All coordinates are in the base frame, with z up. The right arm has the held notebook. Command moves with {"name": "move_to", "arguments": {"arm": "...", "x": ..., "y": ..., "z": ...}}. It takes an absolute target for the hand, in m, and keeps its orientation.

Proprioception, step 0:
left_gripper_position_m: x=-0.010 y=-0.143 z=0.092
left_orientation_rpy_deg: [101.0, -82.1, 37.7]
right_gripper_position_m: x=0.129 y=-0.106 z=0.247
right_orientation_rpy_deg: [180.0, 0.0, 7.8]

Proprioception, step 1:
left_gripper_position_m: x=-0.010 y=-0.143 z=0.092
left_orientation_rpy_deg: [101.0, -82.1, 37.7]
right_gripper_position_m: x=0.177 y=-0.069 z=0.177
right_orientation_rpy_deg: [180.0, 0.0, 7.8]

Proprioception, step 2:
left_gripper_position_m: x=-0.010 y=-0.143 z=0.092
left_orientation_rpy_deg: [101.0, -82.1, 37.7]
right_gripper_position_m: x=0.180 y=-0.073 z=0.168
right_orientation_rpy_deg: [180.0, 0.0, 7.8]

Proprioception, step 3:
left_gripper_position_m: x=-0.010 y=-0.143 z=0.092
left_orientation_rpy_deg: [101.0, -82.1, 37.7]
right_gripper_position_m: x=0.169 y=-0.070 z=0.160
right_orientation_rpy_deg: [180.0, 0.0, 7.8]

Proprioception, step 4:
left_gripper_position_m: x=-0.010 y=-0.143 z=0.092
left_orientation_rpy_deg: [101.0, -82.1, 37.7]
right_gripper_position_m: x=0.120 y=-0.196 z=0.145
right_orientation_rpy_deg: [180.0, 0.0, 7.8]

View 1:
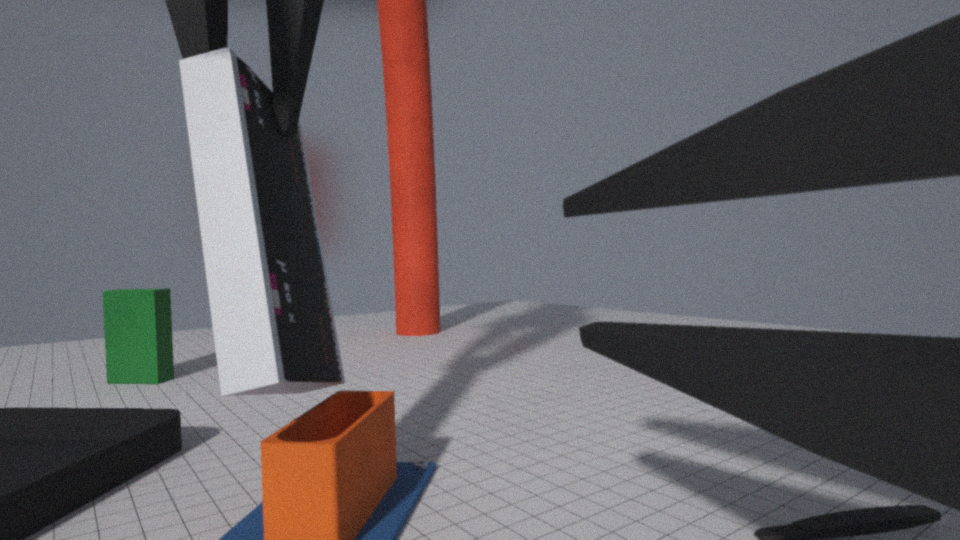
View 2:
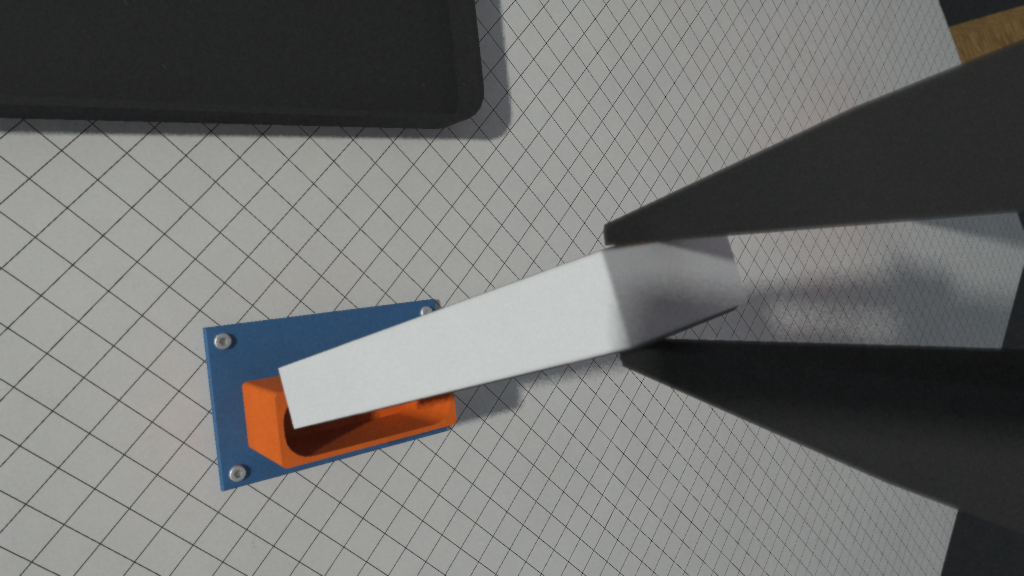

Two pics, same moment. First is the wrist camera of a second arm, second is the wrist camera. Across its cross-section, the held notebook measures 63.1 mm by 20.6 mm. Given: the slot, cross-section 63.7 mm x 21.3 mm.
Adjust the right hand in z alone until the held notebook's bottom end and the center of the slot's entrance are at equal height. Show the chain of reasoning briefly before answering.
Now at x=0.120 y=-0.196 z=0.145
Move by x=0.000 y=0.000 z=-0.010
x: 0.120 + 0.000 = 0.120
y: -0.196 + 0.000 = -0.196
z: 0.145 - 0.010 = 0.135
Final answer: {"name": "move_to", "arguments": {"arm": "right", "x": 0.120, "y": -0.196, "z": 0.135}}
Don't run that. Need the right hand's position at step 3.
x=0.169 y=-0.070 z=0.160
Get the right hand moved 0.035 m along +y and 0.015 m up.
{"name": "move_to", "arguments": {"arm": "right", "x": 0.120, "y": -0.161, "z": 0.160}}
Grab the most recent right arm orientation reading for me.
[180.0, 0.0, 7.8]
